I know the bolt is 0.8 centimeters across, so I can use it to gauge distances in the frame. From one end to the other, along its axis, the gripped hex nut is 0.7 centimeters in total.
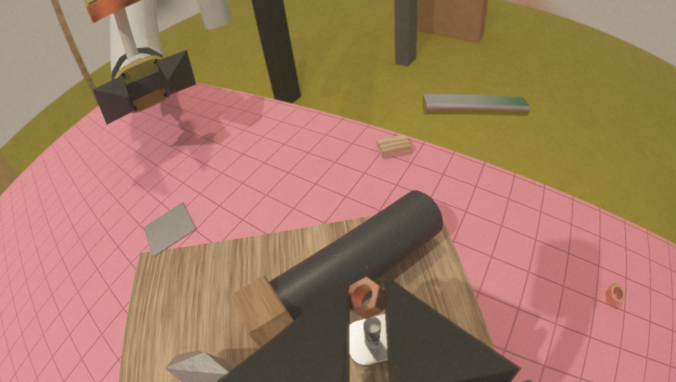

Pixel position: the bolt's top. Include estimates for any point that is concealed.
(372, 324)
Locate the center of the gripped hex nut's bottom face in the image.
(371, 301)
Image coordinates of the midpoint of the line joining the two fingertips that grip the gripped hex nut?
(366, 292)
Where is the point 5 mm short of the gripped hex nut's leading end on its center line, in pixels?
(364, 297)
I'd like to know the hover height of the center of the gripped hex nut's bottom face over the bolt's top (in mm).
19
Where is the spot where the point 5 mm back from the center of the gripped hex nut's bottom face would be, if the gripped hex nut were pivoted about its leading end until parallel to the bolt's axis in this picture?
(371, 296)
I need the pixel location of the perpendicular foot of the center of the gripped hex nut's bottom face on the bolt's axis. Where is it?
(372, 309)
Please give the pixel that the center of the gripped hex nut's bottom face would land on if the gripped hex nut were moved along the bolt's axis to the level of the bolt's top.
(371, 317)
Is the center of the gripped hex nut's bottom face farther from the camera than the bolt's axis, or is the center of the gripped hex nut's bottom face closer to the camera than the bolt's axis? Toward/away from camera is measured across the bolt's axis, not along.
farther
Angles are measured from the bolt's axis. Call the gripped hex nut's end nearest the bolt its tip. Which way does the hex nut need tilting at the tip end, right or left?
Left
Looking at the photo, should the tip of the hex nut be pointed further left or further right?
It should be pointed further left.
